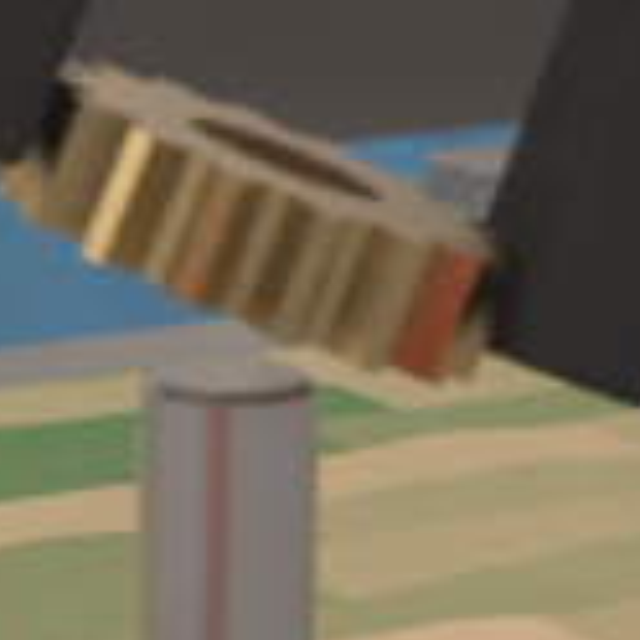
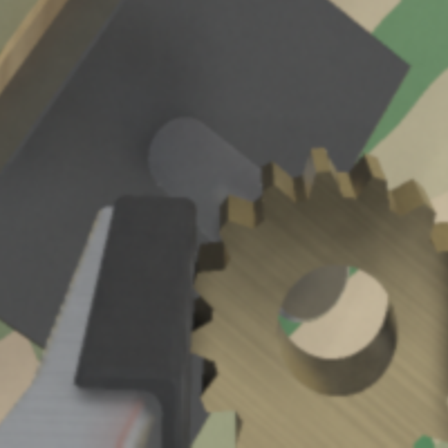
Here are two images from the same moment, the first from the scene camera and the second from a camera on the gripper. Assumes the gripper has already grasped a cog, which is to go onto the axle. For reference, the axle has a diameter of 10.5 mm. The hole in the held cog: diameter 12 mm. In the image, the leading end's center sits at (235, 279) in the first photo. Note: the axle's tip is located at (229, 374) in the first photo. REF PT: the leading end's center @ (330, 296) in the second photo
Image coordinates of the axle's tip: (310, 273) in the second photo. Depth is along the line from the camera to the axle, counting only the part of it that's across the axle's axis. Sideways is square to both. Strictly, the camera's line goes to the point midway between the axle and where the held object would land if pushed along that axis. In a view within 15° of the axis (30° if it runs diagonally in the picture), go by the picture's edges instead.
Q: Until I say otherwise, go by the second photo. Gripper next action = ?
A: Tilt the cog's tail end 14° toward the top of the picture and 16° to the far side, pivoting on its leading end. Then guide it straight on.
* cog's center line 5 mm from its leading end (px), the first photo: (268, 199)
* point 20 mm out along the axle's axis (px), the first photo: (234, 30)
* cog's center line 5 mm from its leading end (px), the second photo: (335, 318)
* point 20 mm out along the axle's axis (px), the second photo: (402, 359)
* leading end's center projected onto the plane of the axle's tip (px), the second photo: (308, 275)
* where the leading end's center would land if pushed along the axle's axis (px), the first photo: (234, 374)
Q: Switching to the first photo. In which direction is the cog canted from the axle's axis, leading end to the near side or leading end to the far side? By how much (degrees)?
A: 2° to the near side
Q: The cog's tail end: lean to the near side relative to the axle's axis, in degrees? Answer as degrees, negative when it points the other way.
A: -2
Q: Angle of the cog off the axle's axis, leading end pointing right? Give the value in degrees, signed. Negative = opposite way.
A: -21
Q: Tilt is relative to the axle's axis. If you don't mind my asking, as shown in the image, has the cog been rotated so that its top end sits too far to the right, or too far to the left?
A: Its top end sits 21° too far to the right.
